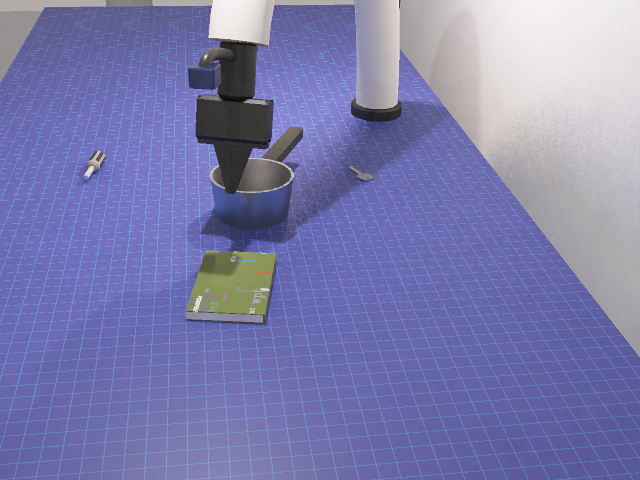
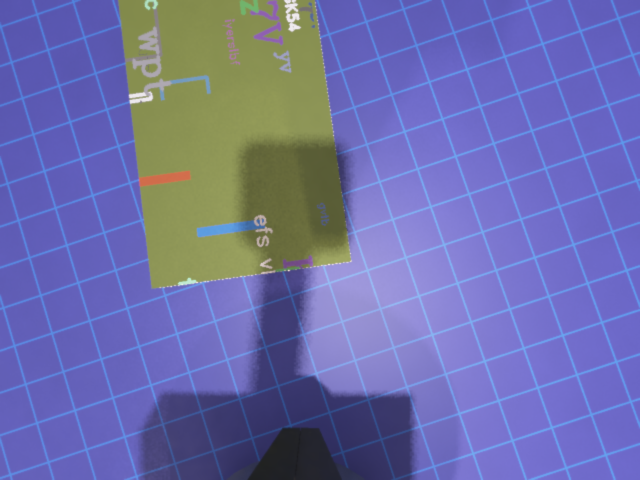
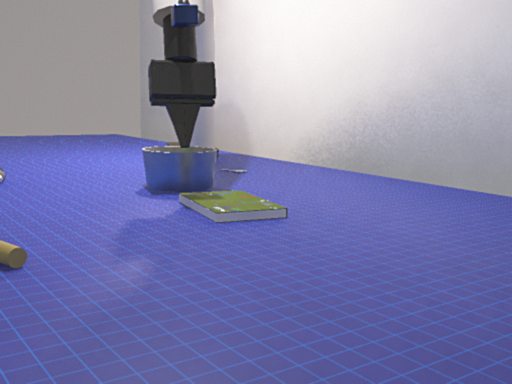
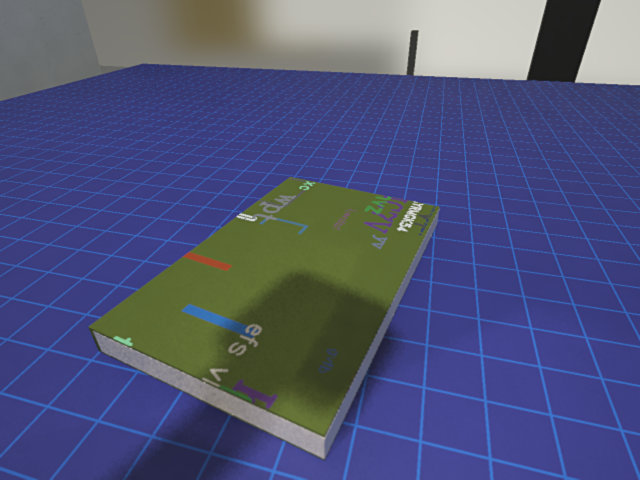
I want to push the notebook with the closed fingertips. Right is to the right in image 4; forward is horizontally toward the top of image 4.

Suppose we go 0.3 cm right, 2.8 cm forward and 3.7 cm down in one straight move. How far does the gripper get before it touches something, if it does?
All the way
